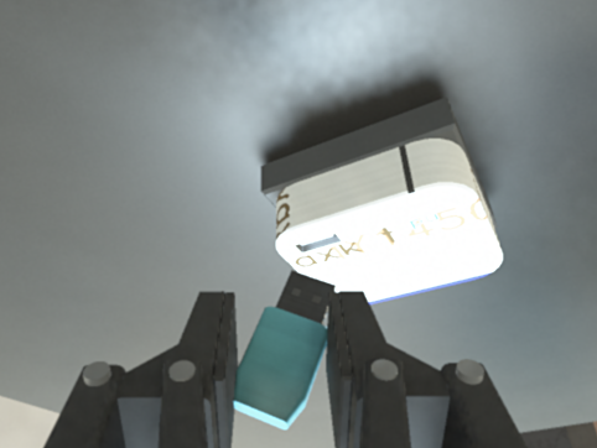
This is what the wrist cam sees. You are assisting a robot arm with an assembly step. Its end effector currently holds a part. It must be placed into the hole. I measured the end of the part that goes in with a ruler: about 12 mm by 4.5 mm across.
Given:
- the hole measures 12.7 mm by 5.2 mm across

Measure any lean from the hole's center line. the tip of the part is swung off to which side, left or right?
right

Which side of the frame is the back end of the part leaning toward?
Left

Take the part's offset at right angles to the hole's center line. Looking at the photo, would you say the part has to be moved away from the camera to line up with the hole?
Yes

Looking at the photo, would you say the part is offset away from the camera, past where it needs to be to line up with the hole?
No

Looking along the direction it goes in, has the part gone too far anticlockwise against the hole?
No

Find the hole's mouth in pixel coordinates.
(318, 243)

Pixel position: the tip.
(313, 281)

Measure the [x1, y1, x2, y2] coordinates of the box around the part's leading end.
[291, 268, 337, 293]

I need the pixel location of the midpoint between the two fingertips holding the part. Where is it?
(281, 330)

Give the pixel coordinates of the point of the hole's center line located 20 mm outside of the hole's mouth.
(322, 310)

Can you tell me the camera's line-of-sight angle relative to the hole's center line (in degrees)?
57

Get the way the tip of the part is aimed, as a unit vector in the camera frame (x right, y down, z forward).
[0.37, -0.72, 0.58]

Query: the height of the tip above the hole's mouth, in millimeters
14.0

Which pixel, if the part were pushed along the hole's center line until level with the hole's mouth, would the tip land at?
(311, 235)

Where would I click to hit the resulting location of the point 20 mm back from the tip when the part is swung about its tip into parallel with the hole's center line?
(317, 358)

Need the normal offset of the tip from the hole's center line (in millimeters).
4.6
